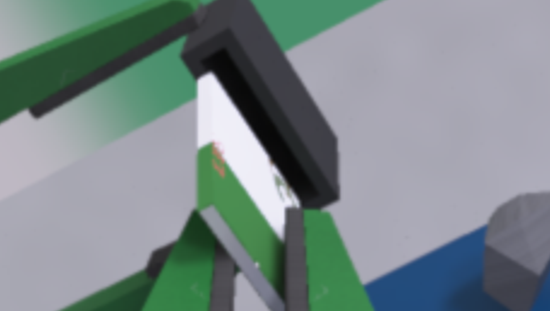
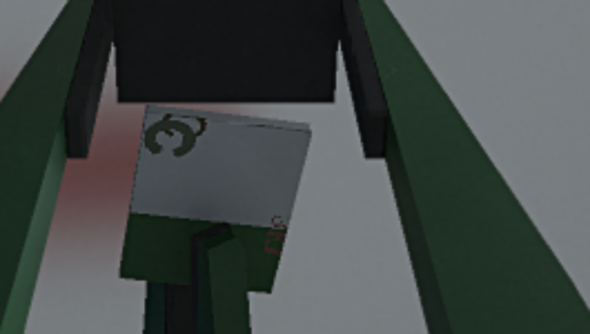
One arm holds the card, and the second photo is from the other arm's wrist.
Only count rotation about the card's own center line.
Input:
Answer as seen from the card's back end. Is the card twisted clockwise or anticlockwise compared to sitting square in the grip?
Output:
Anticlockwise

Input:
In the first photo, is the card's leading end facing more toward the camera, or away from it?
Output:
Away
